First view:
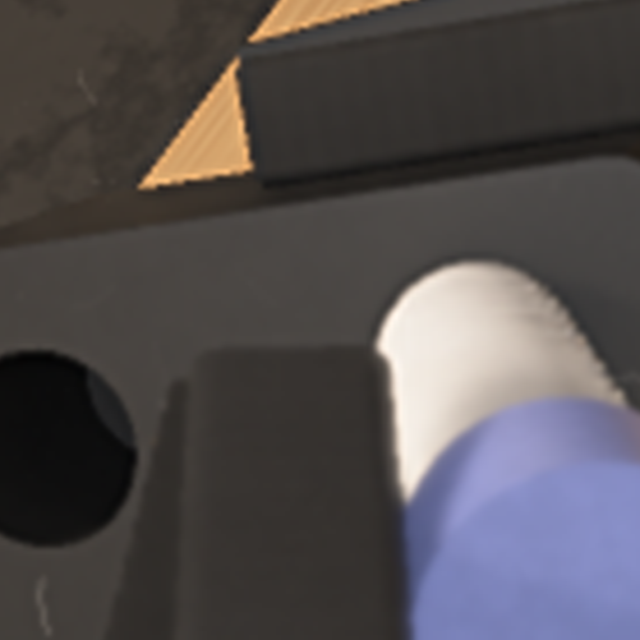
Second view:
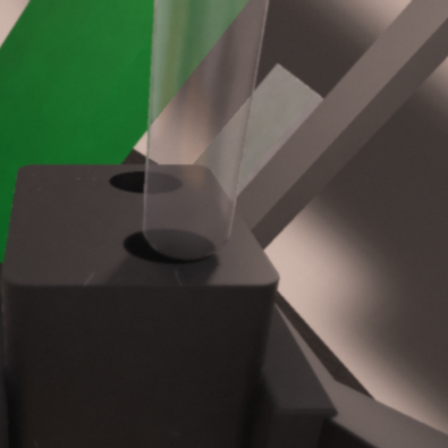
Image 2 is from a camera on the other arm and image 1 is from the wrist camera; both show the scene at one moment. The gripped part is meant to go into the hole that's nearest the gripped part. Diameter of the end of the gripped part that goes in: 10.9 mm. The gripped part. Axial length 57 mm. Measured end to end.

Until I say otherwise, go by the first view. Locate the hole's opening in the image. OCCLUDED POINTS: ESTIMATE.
(485, 391)
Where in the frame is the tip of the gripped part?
(476, 360)
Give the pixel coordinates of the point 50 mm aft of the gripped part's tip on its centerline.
(575, 592)
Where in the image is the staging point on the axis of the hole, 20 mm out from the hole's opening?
(405, 464)
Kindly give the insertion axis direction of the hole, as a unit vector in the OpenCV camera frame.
[0.26, -0.24, 0.94]
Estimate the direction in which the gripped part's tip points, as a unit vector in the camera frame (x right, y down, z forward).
[-0.01, -0.25, 0.97]
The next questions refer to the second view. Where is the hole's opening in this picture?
(168, 245)
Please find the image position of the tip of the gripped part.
(185, 234)
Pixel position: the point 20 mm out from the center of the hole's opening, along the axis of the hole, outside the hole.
(183, 81)
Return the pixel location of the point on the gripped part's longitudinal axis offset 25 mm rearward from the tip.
(207, 35)
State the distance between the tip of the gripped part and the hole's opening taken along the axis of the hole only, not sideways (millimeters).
1.5 mm
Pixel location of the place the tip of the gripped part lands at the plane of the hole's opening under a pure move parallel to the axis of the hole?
(184, 245)
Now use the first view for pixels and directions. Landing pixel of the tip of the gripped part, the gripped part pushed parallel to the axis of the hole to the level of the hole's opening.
(482, 356)
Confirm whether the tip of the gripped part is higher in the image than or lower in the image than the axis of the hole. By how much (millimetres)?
Higher, 2.0 mm
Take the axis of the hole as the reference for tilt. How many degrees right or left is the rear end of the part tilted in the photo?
15° right.
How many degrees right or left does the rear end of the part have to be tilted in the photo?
15° left.
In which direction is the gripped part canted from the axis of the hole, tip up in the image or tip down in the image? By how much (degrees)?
0°
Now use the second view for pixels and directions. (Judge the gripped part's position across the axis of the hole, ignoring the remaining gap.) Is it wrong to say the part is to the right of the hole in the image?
No
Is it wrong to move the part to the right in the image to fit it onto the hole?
Yes
